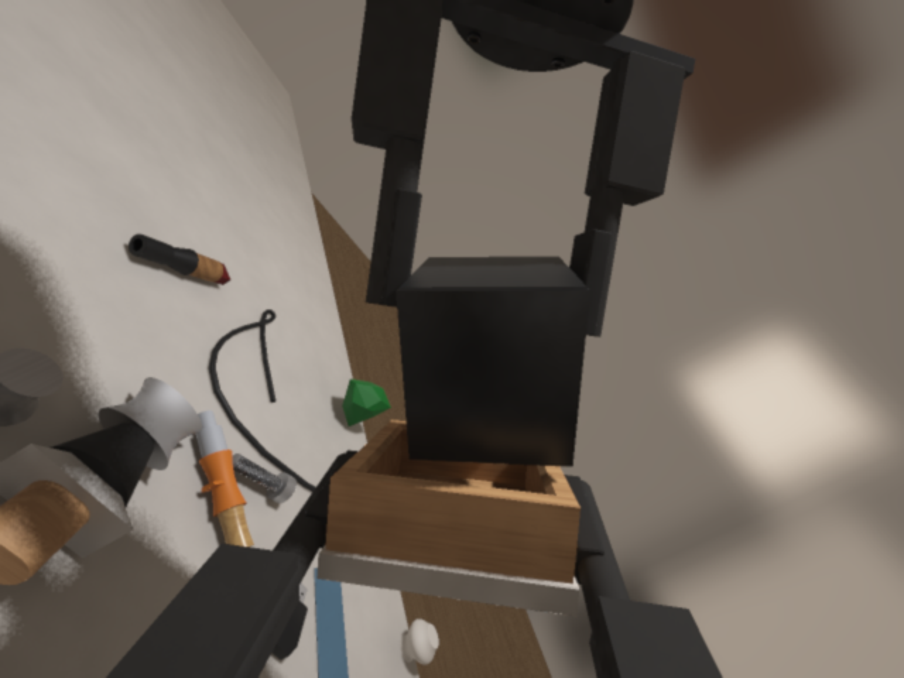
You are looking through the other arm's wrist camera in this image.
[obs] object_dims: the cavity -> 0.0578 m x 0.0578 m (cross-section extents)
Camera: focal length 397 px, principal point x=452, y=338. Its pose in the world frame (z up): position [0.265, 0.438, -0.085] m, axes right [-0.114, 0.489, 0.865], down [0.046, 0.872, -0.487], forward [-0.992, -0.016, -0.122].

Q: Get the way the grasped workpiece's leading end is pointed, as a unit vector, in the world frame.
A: [-0.31, 0.82, -0.48]

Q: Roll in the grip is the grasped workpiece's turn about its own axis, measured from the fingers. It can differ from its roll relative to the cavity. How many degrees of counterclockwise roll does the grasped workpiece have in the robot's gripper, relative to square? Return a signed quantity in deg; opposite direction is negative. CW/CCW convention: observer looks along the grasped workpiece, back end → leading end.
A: -14.7

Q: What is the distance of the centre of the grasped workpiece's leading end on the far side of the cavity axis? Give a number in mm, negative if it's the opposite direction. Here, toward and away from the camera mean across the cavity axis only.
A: 6.2

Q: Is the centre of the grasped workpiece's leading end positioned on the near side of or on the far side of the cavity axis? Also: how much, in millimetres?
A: 6.2 mm to the far side

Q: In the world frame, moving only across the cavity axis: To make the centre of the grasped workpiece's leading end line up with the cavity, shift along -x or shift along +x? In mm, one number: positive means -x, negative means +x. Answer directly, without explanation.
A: -6.5

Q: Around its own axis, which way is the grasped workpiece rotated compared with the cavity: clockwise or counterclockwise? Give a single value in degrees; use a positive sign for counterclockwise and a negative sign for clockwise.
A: -0.1

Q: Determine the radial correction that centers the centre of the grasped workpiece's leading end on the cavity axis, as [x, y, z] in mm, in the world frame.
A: [6.5, -5.8, -8.3]

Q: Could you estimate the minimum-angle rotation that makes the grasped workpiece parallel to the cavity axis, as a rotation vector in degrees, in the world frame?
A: [-4, -11, -16]

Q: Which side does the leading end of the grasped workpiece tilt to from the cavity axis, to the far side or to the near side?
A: far side

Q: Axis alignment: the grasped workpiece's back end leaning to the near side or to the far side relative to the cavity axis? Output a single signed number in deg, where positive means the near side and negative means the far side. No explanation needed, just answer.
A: 19.1

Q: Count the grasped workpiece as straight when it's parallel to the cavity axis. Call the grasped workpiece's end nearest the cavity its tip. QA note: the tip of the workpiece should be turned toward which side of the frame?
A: Left
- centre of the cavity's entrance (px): x=460, y=451
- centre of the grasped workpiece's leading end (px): x=490, y=420
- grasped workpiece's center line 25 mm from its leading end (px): x=490, y=363
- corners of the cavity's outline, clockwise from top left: x=403, y=425, x=529, y=438, x=548, y=492, x=363, y=470
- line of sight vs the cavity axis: 72.1°
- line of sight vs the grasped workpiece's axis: 57.6°
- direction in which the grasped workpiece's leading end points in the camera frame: [0.03, 0.93, 0.35]
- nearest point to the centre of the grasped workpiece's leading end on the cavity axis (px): x=463, y=421
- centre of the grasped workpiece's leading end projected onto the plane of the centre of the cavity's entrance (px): x=487, y=449
